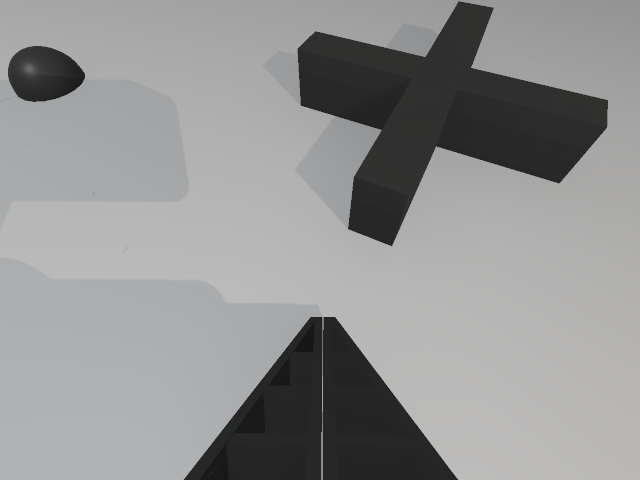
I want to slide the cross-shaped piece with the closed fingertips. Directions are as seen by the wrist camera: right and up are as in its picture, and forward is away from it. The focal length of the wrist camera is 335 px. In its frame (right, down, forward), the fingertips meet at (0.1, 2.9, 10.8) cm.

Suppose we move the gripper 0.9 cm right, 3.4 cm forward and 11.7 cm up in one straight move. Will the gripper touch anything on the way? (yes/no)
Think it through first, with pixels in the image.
Path of the gripper's tip: (322, 330) to (343, 31)
Height above the table: 0.4 cm to 4.1 cm
After 4.9 cm, a finger hits the cross-shaped piece at (353, 178).
Answer: yes
